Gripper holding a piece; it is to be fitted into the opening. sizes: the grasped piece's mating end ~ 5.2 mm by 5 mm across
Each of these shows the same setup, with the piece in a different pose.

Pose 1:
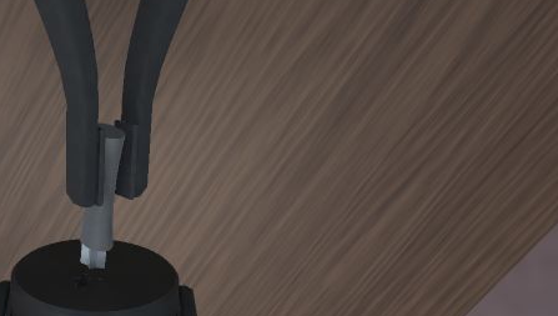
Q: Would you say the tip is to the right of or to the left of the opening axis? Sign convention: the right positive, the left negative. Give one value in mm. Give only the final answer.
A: +1.7

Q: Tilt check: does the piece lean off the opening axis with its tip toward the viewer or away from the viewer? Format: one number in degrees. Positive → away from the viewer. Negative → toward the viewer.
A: +2

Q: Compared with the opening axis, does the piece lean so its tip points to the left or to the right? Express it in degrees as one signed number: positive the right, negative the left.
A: -4

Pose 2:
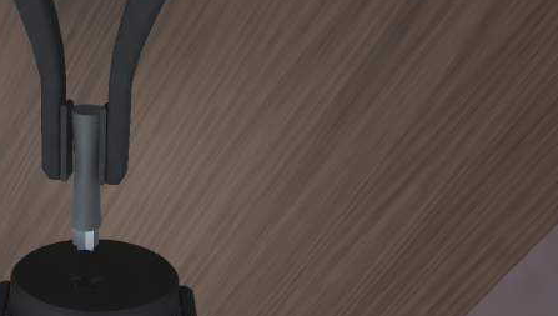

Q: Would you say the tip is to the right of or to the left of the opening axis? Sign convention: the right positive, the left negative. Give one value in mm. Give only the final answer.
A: -0.1

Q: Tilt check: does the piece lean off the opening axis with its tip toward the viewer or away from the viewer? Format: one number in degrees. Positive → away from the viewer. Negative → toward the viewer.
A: 0

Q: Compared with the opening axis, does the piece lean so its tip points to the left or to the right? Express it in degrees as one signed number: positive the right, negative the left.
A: 0

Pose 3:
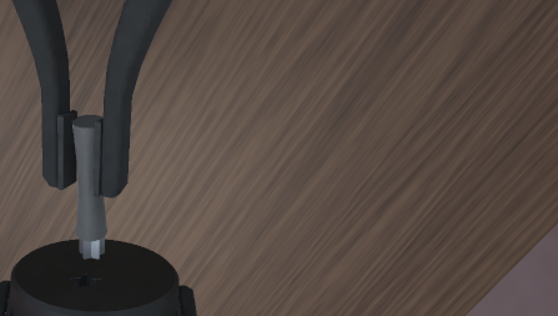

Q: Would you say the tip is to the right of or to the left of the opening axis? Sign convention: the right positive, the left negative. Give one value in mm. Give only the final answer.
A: +1.3

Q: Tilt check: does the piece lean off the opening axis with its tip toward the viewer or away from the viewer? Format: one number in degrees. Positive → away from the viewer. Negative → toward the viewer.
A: +1

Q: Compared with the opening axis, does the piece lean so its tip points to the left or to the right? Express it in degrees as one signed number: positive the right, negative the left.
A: +2

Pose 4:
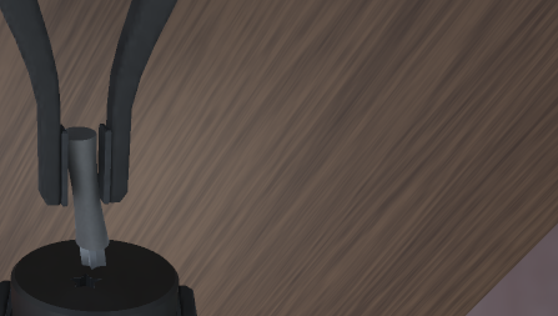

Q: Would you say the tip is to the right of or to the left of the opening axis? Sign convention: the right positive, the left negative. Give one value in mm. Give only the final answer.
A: +2.0

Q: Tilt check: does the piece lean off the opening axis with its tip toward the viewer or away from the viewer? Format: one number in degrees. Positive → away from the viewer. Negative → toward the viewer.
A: +2

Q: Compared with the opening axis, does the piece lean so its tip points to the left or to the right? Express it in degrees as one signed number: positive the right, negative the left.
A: +8

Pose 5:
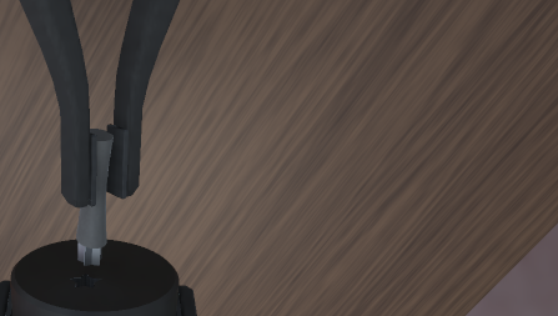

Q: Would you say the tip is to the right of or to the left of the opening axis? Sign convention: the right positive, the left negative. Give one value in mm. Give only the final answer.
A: +1.0

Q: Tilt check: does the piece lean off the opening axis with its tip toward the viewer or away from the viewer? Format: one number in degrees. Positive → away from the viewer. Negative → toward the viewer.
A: 0

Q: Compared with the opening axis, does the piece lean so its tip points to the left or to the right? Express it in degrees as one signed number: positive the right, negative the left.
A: -1

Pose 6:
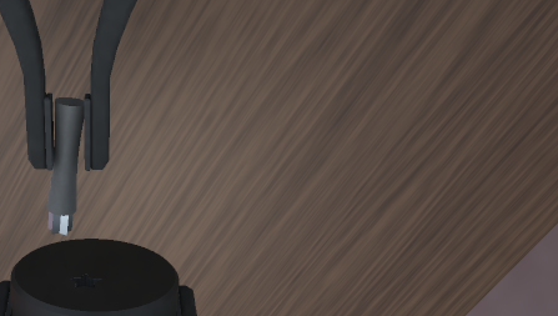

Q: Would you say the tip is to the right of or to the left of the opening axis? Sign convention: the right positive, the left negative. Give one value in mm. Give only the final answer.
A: -5.6

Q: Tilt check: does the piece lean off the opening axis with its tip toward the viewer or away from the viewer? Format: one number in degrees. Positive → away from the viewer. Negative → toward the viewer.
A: -2

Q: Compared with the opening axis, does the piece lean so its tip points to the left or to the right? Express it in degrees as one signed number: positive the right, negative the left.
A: -5

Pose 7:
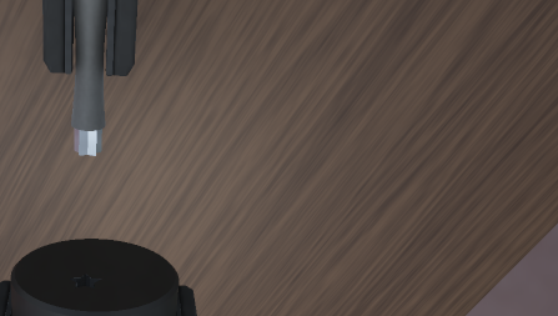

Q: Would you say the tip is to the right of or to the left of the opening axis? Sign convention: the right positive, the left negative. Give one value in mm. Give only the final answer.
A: 0.0

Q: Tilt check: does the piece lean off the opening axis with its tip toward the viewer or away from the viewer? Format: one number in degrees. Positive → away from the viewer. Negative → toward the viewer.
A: 0

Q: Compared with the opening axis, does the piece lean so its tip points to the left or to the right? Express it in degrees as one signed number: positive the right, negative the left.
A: 0
